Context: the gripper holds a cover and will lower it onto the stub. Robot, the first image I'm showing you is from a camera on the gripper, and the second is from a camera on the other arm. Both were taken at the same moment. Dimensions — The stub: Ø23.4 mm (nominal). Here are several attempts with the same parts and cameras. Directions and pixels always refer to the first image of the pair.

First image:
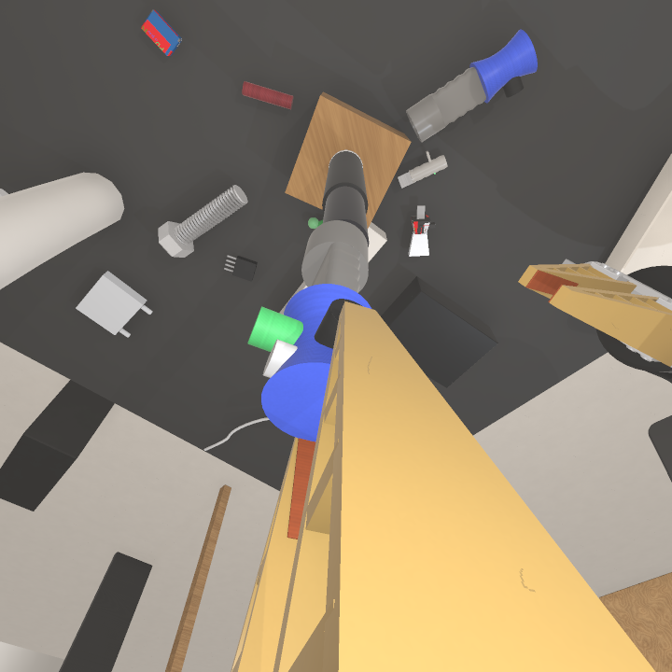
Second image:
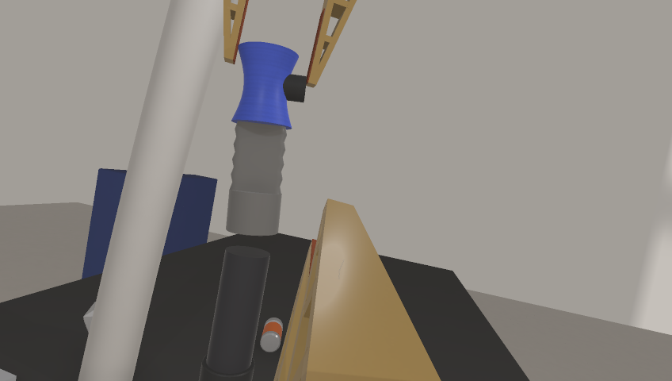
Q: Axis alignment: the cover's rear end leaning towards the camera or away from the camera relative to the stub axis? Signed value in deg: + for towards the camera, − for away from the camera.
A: -4
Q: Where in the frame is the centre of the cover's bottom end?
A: (337,249)
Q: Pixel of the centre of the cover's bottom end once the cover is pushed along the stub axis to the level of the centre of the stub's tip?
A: (338,240)
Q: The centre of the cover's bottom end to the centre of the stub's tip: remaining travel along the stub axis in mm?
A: 10.6 mm

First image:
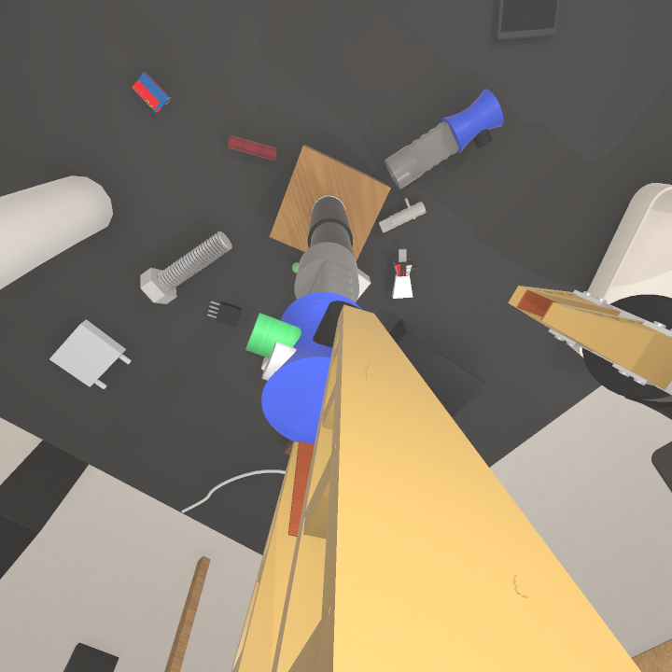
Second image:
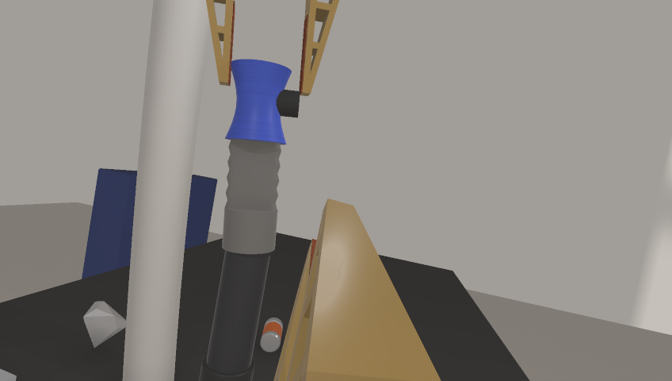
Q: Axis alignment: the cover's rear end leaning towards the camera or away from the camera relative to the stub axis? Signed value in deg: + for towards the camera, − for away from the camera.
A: -6
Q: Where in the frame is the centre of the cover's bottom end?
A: (328,270)
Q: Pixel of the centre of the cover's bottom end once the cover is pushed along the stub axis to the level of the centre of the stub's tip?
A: (328,269)
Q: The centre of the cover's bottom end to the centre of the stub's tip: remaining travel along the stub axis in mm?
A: 1.5 mm

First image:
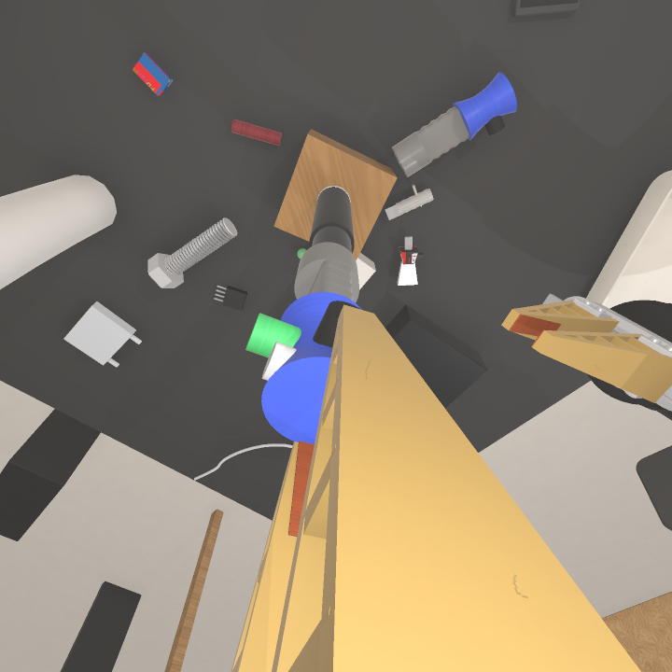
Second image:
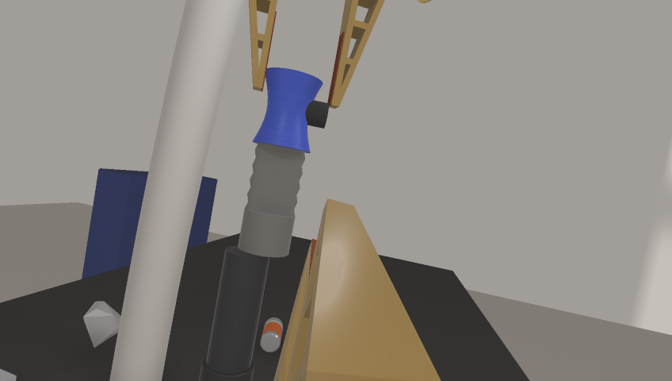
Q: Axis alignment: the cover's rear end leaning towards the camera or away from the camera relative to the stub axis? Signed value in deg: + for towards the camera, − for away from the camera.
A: 0
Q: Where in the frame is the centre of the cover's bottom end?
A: (328,270)
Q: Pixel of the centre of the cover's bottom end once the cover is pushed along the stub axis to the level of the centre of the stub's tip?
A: (328,269)
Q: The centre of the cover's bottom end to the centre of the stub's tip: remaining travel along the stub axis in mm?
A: 0.8 mm

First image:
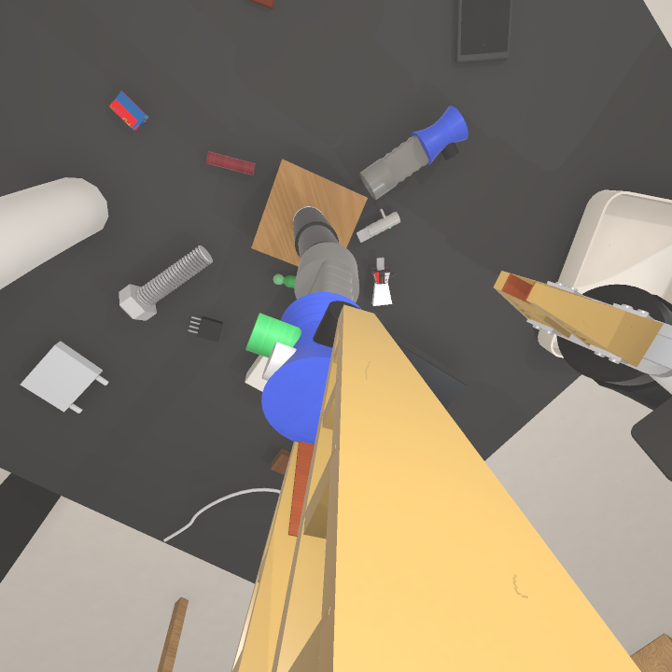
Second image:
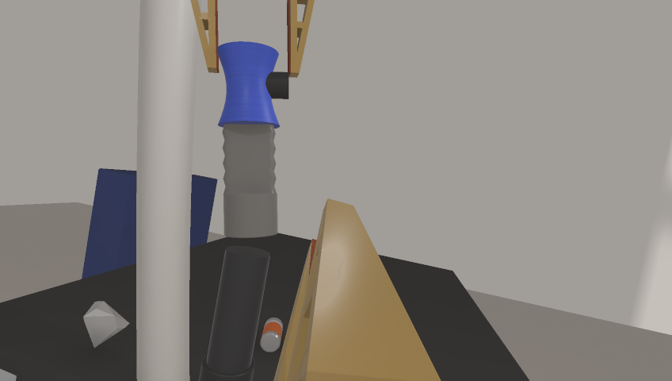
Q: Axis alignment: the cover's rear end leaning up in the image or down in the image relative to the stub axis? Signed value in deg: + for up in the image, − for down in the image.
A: -9
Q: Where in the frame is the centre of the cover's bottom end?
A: (328,270)
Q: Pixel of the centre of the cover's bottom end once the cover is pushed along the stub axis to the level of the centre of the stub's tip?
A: (326,265)
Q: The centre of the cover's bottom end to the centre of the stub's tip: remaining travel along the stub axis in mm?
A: 9.6 mm
